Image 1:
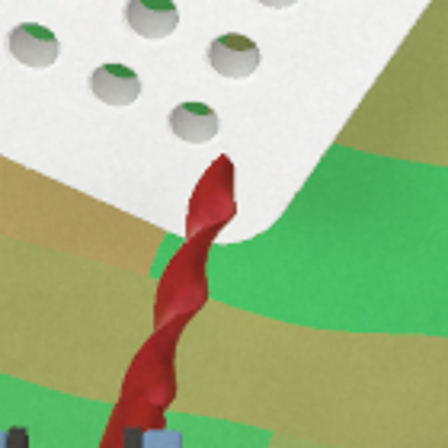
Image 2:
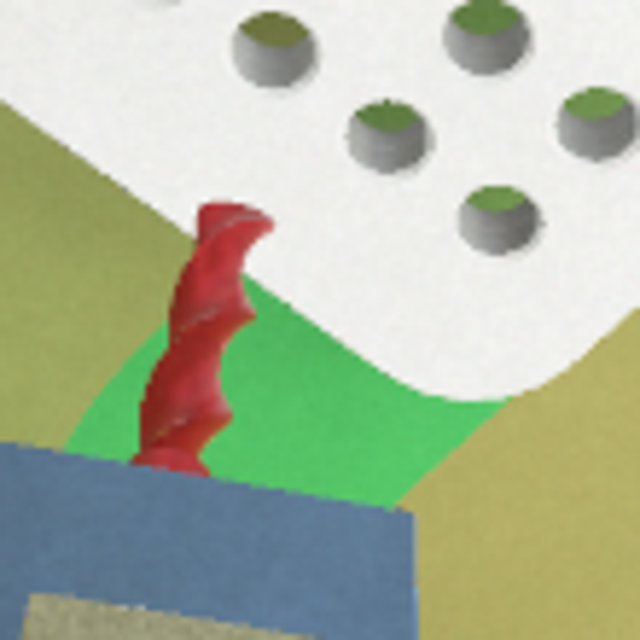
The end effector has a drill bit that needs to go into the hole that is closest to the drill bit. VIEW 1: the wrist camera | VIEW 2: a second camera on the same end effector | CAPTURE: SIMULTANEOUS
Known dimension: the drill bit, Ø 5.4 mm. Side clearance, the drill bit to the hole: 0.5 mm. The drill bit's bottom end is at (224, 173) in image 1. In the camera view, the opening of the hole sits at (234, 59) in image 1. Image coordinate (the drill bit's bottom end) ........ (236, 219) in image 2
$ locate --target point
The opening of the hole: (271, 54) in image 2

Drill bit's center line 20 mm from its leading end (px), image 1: (181, 297)
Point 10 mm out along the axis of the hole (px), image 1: (226, 105)
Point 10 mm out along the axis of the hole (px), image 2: (263, 121)
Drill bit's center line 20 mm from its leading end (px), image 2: (202, 353)
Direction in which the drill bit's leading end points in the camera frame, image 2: [0.06, -0.47, 0.88]
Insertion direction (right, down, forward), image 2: [0.03, -0.58, 0.81]
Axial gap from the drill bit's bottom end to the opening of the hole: 22 mm
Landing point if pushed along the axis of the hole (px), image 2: (256, 63)
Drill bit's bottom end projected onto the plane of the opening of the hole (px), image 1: (242, 66)

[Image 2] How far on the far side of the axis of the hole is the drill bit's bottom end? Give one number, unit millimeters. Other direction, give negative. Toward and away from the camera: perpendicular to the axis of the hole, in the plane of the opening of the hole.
1

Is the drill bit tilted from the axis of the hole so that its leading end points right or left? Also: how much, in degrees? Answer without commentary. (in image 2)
2.9° right

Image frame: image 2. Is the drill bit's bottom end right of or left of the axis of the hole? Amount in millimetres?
1 mm left

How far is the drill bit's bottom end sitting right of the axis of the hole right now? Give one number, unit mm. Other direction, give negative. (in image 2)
-1

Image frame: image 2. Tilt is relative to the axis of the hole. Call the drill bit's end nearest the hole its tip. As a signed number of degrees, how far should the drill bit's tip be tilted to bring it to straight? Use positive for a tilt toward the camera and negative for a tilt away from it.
+7.7°

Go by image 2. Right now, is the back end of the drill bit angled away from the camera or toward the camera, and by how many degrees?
Toward the camera, 7.7 degrees

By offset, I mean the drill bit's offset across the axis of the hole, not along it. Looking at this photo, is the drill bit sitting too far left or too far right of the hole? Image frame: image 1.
It's sitting too far right.

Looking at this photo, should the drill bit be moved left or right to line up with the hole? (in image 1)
It should be moved left.
